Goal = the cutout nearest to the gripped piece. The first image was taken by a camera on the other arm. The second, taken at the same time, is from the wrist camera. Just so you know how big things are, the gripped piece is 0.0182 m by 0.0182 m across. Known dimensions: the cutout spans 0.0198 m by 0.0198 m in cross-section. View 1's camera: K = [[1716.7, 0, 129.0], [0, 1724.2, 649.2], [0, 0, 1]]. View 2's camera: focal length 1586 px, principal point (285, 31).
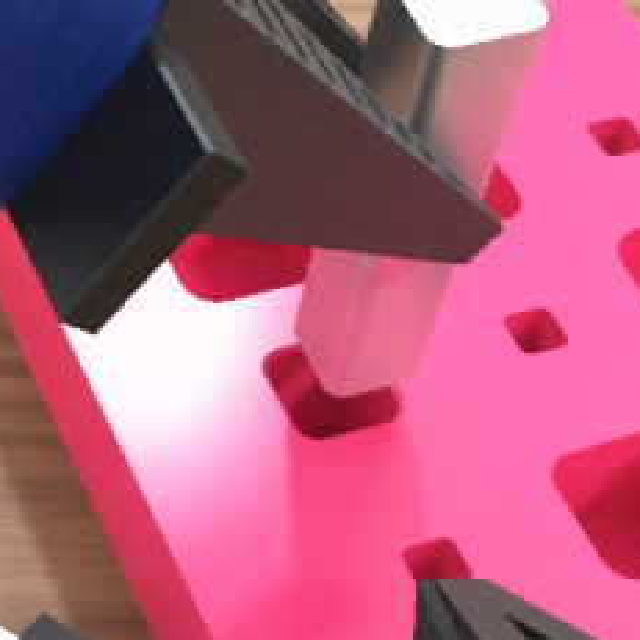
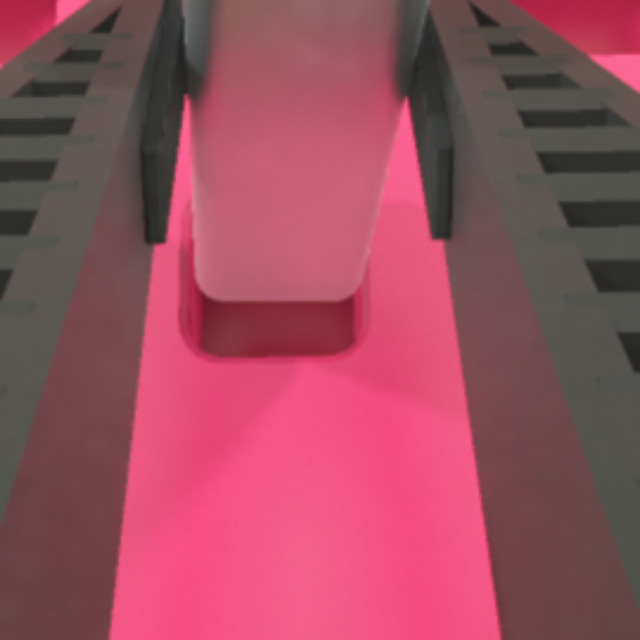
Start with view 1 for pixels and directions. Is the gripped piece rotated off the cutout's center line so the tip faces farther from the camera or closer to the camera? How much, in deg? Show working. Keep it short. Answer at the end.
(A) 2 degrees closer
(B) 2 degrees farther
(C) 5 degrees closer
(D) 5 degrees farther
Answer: Tip at (356, 347)
50 mm back along its center line: (424, 126)
If it were straight, that would be at (415, 115)
The difference has a component of 8.4 px closer to the camera
At about 4.6 px/mm, that's 8.4 / 4.6 = 1.8 mm
Its upper end leans asin(1.8 / 50) = 2° that way, so its tip points farther from the camera
=> B
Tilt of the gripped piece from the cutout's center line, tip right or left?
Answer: left
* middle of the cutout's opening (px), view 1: (333, 384)
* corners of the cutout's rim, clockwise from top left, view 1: (260, 357), (360, 331), (408, 412), (305, 440)
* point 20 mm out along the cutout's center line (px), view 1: (353, 304)
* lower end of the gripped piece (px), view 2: (278, 221)
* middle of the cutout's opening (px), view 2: (274, 269)
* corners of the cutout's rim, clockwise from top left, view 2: (189, 190), (357, 188), (363, 353), (186, 356)
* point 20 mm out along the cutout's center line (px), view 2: (270, 206)
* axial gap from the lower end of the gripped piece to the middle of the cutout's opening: 9.5 mm
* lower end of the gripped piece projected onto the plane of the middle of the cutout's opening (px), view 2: (280, 250)
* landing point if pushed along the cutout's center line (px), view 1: (347, 384)
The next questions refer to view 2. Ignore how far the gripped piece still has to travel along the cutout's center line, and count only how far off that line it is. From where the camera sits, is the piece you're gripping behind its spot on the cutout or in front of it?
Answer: Behind
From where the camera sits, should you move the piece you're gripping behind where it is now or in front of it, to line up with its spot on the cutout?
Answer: In front
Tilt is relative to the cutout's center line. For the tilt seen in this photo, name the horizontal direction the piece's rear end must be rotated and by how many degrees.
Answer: Left, 3°
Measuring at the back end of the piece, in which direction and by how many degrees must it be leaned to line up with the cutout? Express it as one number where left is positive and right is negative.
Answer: +3°
